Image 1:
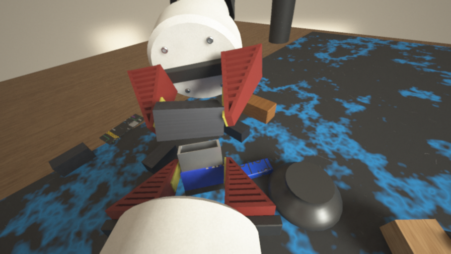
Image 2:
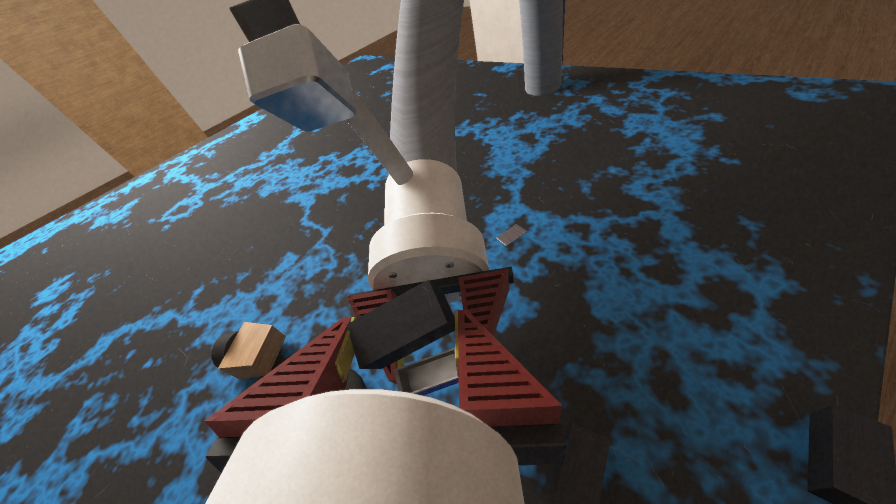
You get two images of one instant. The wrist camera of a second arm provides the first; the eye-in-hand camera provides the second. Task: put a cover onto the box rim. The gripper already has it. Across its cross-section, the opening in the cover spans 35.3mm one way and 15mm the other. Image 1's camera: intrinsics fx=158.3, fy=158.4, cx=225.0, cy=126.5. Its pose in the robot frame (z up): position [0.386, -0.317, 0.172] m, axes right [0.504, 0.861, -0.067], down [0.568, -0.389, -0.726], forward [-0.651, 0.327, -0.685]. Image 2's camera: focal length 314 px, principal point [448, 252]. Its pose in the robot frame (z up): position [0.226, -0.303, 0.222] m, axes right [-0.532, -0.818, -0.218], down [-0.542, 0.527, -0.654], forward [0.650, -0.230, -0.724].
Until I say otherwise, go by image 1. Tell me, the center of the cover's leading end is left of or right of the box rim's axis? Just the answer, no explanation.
left

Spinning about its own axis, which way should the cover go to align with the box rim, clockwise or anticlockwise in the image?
It should go clockwise.

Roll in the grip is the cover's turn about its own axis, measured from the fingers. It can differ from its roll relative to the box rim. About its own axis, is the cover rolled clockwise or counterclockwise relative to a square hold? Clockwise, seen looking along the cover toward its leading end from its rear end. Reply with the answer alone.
counterclockwise

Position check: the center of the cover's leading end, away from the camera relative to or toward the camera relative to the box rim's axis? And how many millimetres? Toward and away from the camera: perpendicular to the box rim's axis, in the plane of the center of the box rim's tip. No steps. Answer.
toward, 18 mm
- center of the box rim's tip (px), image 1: [199, 146]
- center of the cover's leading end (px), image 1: [190, 132]
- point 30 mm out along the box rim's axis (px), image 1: [192, 111]
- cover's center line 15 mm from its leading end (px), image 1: [189, 110]
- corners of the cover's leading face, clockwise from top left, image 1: [160, 128], [216, 124], [223, 135], [157, 141]
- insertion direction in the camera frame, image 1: [0.10, 0.92, 0.39]
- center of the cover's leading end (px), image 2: [412, 328]
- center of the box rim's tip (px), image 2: [429, 372]
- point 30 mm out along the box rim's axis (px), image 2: [413, 371]
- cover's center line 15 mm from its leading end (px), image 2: [398, 324]
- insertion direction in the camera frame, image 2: [0.15, 0.36, 0.92]
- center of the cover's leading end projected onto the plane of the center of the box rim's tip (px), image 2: [423, 334]
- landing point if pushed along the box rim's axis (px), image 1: [196, 159]

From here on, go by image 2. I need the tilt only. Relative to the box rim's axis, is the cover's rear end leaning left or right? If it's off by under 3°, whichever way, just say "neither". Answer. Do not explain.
left
